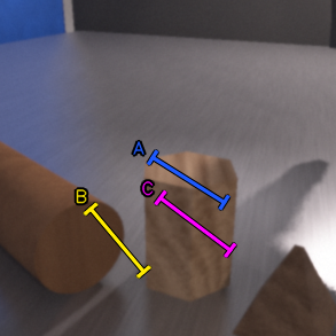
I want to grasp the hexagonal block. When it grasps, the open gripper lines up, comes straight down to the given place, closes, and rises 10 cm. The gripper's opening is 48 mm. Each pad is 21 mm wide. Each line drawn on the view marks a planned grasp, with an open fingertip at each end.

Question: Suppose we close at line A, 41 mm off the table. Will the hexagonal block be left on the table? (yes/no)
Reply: no
